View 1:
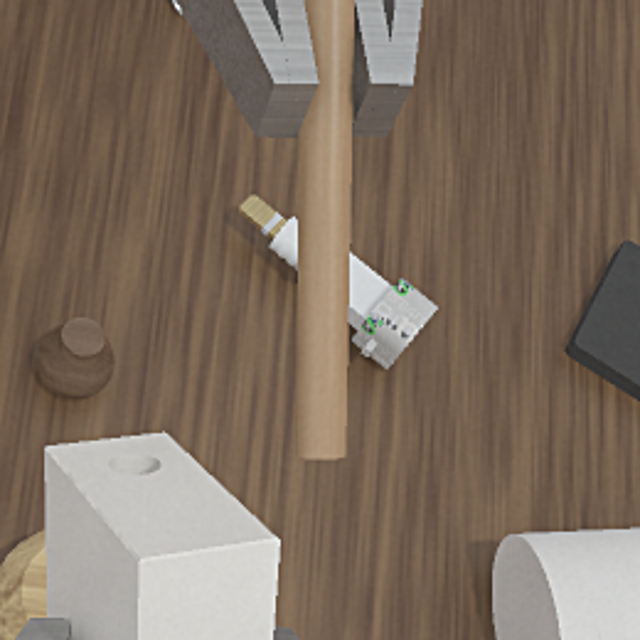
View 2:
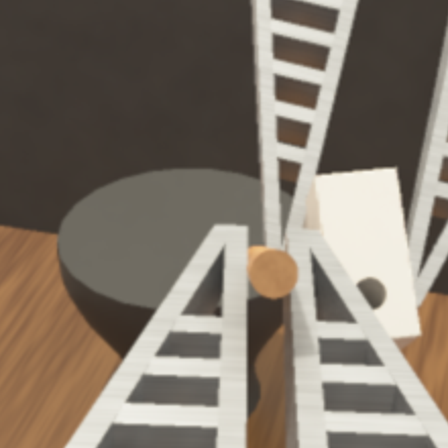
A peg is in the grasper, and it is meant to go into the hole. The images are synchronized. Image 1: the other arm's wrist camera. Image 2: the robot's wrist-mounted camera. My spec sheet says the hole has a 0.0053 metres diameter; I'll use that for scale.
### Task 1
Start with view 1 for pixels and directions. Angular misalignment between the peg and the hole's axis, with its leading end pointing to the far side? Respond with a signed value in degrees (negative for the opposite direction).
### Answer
-12
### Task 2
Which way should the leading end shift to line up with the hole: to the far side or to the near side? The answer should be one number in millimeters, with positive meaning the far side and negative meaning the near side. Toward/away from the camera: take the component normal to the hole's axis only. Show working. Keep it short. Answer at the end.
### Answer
View 1: leading end at (320, 455), hole at (134, 464)
View 2: leading end at (257, 262), hole at (370, 293)
Let g be the gap along the axis, d the offset away from view 1's camera, and s the offset to the right in view 1
s ≈ 18.4 mm
In view 1 it looks 1.3 mm out along the axis: 0.92 g + 0.38 d - 0.03 s = 1.3
In view 2 it looks -7.9 mm out along the axis: 0.22 g - 0.9 d - 0.38 s = -7.9
Solving: g = 1.4 mm, d = 1.4 mm
=> -1.4
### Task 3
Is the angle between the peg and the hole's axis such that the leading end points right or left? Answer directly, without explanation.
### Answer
Right
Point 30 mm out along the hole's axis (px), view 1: (140, 151)
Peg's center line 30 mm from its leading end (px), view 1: (325, 137)
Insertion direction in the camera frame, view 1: [-0.03, 0.89, 0.46]
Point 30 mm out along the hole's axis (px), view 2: (403, 255)
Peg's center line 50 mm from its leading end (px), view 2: (270, 271)
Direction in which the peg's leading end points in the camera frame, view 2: [-0.07, 0.03, 1.00]
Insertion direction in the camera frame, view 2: [-0.08, 0.24, 0.97]
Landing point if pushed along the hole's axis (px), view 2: (256, 263)
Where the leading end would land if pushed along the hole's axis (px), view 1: (319, 468)
